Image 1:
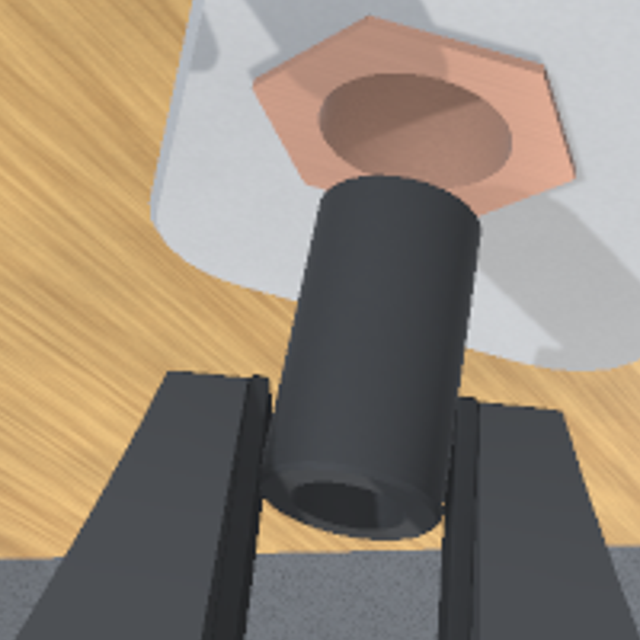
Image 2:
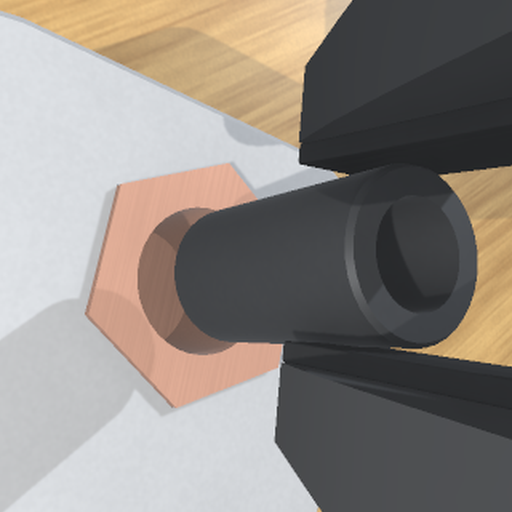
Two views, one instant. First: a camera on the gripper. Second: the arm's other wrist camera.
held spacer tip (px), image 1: (399, 221)
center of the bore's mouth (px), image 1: (414, 133)
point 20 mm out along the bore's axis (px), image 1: (378, 329)
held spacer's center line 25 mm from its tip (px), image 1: (350, 494)
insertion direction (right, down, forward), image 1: [0.19, -0.78, 0.60]
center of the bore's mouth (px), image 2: (203, 280)
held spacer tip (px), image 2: (232, 275)
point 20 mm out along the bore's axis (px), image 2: (312, 268)
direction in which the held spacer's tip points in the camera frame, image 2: [-0.50, 0.08, 0.86]
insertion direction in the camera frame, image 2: [-0.50, 0.09, 0.86]
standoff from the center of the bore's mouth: 8.5 mm
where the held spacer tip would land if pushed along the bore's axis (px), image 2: (193, 279)
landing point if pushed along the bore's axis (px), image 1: (413, 143)
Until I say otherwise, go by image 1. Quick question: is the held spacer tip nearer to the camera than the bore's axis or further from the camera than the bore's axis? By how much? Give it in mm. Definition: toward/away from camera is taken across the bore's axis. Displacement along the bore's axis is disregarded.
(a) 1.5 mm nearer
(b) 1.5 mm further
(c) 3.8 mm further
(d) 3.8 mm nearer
b
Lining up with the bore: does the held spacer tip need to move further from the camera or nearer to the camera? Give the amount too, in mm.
nearer, 1.5 mm
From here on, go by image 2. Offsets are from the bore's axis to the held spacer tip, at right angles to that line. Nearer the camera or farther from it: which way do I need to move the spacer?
Farther from it.
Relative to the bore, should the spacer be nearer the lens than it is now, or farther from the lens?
Farther
